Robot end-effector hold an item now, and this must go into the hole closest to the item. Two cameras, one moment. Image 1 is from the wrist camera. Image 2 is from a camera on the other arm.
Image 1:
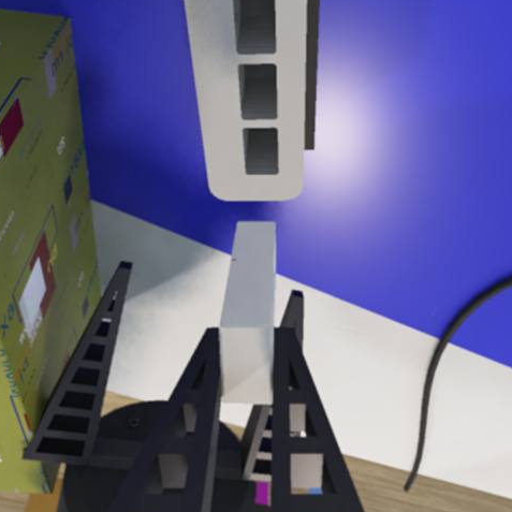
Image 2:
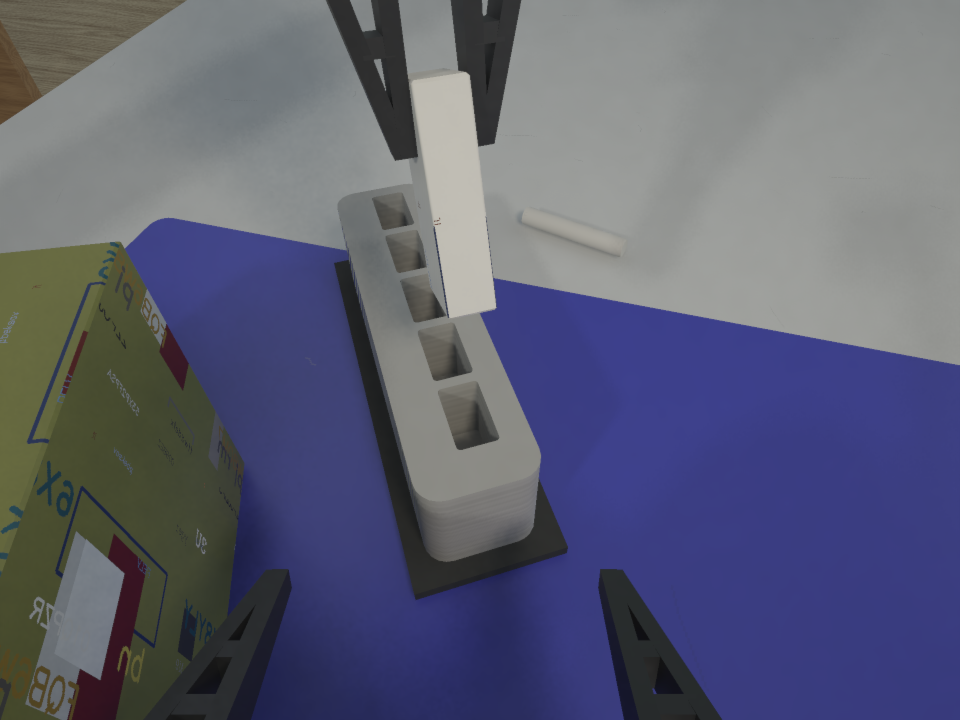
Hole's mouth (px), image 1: (261, 152)
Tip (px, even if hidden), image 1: (256, 252)
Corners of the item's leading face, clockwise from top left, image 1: (239, 222), (273, 222), (273, 282), (240, 281)
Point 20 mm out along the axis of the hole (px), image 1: (259, 191)
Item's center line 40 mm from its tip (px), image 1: (248, 343)
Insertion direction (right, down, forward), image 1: [0.00, -0.64, 0.77]
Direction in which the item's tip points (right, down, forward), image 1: [0.00, -0.32, 0.95]
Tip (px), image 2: (462, 298)
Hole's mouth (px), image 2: (467, 414)
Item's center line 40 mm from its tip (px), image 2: (435, 115)
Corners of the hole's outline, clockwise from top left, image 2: (436, 390), (476, 380), (500, 439), (457, 451)
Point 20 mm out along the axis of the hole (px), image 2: (465, 368)
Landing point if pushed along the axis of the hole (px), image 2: (467, 414)
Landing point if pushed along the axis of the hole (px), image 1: (261, 152)
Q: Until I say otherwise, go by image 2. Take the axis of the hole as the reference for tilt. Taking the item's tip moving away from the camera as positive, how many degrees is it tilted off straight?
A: -20°
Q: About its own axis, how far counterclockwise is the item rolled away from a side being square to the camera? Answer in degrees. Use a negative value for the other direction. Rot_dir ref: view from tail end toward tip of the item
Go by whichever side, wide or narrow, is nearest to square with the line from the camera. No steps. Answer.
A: 10
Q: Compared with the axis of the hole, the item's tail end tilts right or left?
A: Left
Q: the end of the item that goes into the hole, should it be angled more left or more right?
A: left
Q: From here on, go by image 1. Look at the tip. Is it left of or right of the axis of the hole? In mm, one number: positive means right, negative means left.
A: 0
